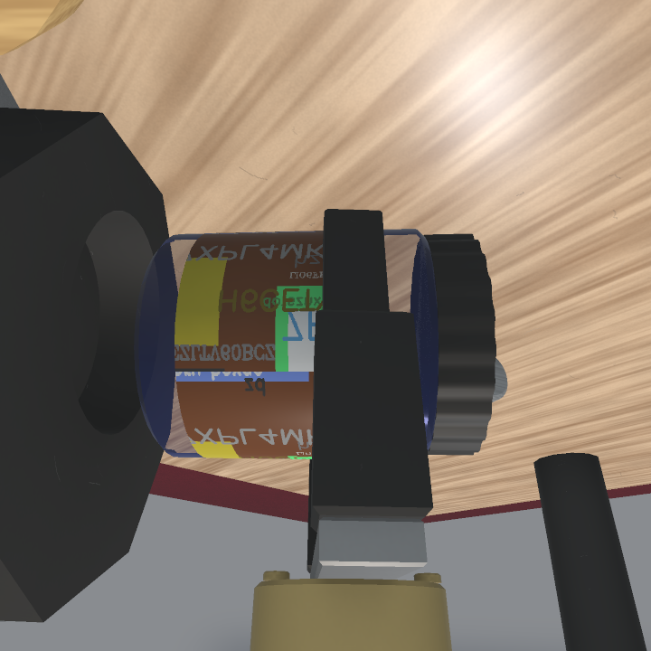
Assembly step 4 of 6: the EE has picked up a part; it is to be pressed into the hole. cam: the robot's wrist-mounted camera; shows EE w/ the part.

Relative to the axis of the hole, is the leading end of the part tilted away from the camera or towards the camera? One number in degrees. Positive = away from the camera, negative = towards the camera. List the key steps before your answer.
If it were straight, the part would be seen about 75° from end-on
It's seen about 70° from end-on
Its rear end leans 75 - 70 = 5° towards the camera, so its leading end points away from the camera
Answer: 5
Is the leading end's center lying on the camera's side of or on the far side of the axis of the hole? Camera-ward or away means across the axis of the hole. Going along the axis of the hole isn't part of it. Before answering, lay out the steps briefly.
Leading end at [180, 345], hole at [124, 323]
Gap along the axis ≈ 17.3 mm
Pushed straight in, it lands at [119, 342]
Its miss has a component of 3.6 px towards the camera
Scale that way ≈ 1.38 px/mm
Offset = 3.6 / 1.38 = 2.6 mm
Answer: camera's side
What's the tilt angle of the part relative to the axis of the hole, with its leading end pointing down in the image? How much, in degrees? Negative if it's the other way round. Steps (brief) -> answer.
Leading end at [180, 345]
50 mm back along its center line: [356, 344]
If it were straight, that would be at [355, 353]
The difference has a component of 9.2 px up in the image
At about 3.56 px/mm, that's 9.2 / 3.56 = 2.6 mm
Its rear end leans asin(2.6 / 50) = 3° that way, so its leading end points down in the image
Answer: 3
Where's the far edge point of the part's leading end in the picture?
[210, 344]
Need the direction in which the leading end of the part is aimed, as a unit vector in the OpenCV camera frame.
[-1.00, 0.01, 0.08]
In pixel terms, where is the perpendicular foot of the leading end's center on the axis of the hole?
[183, 325]
